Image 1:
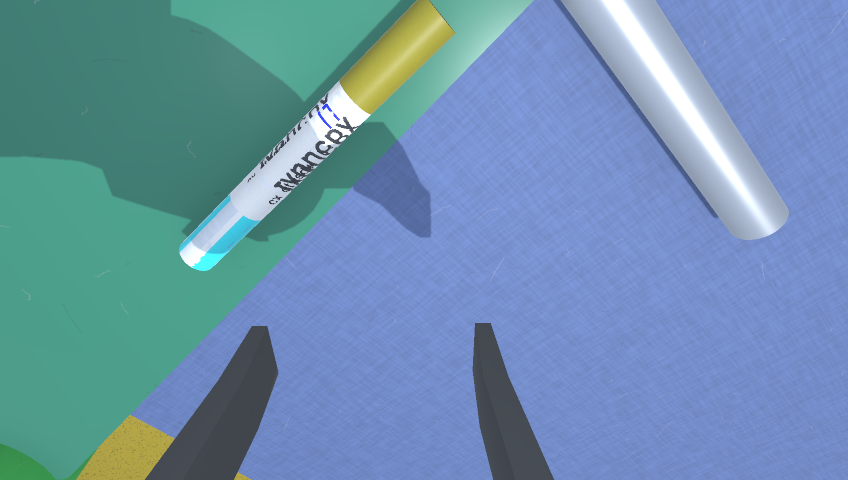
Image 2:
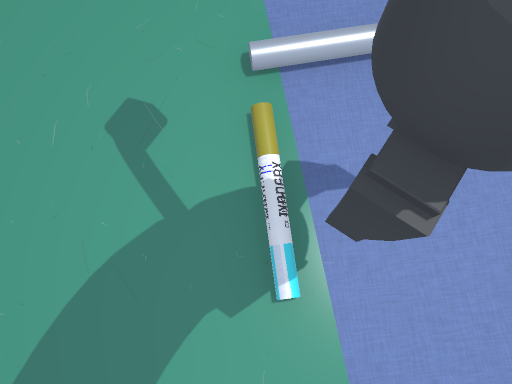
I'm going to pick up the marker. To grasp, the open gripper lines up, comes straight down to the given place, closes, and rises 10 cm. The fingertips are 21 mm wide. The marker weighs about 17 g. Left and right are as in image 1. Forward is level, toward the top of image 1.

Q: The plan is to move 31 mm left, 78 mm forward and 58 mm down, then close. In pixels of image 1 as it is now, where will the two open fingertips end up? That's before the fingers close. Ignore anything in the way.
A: [195, 66] and [381, 63]

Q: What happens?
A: A finger hits the marker on the way in.

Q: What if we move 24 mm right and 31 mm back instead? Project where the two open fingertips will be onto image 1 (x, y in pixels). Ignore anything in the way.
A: [353, 415] and [535, 412]

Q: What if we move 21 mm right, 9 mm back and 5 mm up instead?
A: [339, 382] and [539, 379]

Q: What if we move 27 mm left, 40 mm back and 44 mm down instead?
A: [254, 348] and [398, 346]

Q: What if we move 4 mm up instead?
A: [269, 360] and [475, 357]
